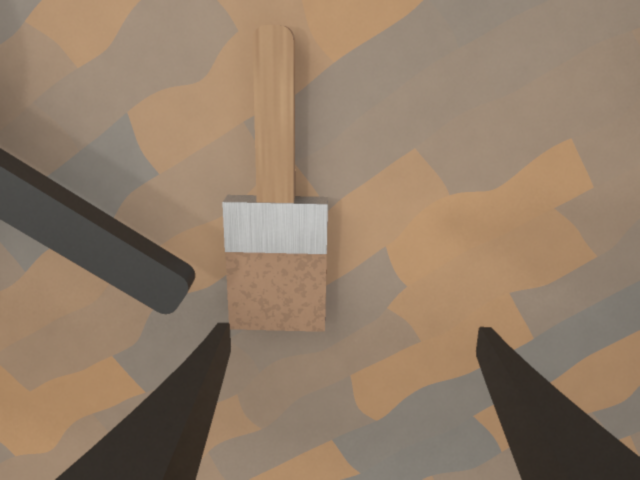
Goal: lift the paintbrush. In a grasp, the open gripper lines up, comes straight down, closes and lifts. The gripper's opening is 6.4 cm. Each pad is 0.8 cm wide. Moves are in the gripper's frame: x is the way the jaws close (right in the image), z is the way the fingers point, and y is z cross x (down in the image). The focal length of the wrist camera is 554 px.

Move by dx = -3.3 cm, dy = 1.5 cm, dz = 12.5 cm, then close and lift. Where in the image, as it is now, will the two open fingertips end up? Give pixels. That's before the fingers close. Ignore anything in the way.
[209, 226] and [342, 228]

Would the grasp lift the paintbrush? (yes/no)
no

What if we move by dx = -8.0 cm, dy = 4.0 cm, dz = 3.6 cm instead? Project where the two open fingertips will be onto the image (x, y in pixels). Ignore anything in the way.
[26, 377] and [208, 381]

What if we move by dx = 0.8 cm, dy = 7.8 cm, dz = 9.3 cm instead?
[291, 378] and [428, 381]
